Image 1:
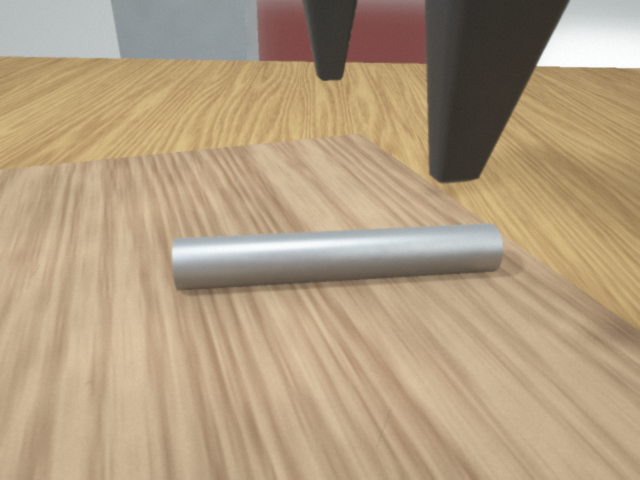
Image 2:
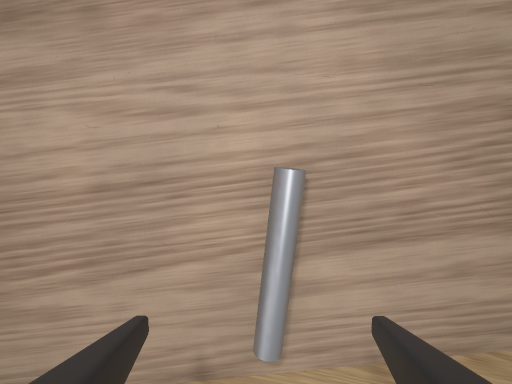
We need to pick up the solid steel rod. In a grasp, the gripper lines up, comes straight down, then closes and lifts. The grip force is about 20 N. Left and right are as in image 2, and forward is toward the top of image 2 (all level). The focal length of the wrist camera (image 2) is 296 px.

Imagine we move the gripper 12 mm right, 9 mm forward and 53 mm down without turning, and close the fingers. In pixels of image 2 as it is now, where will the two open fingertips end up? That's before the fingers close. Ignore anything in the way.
(202, 256) and (359, 256)

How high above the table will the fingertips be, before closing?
9 mm

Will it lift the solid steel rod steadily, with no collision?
Yes
